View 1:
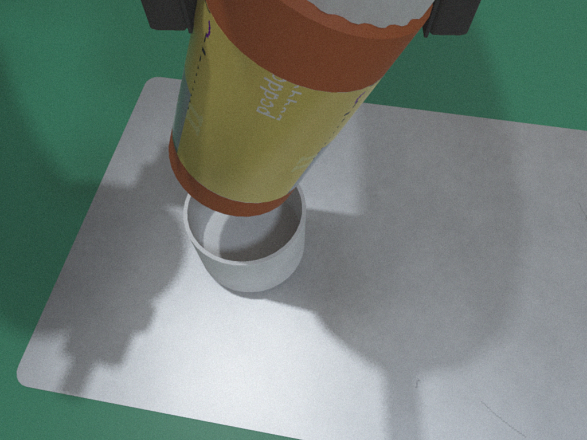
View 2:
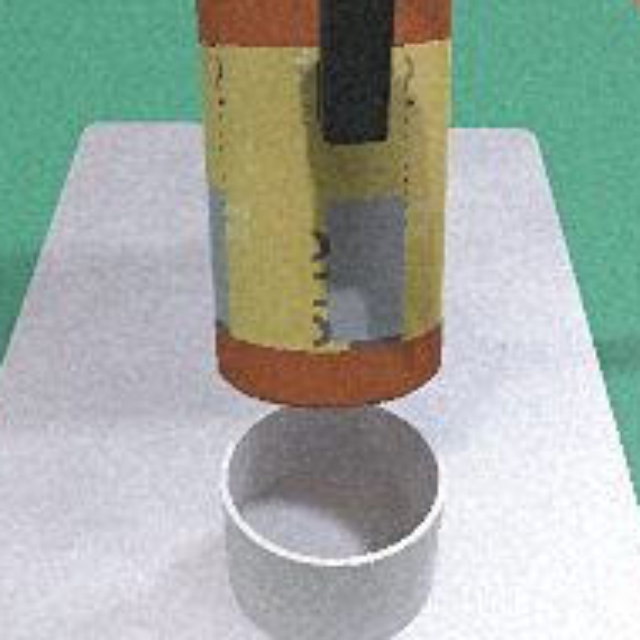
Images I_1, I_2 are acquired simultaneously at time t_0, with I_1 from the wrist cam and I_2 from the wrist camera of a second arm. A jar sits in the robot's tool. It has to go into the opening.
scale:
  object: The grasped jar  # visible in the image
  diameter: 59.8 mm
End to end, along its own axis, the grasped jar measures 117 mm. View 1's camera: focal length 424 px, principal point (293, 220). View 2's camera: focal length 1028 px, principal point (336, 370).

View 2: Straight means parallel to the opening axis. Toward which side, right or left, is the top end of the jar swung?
left
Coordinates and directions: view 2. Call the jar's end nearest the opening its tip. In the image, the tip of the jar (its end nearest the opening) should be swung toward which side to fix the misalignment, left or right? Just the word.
left
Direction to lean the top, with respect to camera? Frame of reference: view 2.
Toward the camera.
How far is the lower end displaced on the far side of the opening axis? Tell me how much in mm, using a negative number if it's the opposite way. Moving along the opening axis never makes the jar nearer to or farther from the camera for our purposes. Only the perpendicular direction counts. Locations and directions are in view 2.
-0.3
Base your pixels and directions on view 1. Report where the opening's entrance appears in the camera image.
(244, 208)
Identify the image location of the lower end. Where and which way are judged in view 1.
(235, 159)
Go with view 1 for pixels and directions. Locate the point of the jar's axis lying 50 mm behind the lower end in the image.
(269, 86)
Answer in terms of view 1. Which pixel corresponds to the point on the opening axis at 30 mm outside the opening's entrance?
(238, 178)
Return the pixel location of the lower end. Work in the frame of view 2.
(329, 366)
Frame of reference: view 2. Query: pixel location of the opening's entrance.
(333, 472)
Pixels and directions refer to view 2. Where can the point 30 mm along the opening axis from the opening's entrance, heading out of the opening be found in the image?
(334, 400)
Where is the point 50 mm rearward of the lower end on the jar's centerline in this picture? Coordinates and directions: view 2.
(326, 180)
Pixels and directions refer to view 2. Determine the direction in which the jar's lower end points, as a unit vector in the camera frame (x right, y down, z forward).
[0.01, 0.93, 0.37]
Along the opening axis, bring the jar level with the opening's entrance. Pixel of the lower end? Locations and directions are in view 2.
(327, 473)
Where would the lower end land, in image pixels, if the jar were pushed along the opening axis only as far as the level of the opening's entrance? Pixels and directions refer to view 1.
(245, 205)
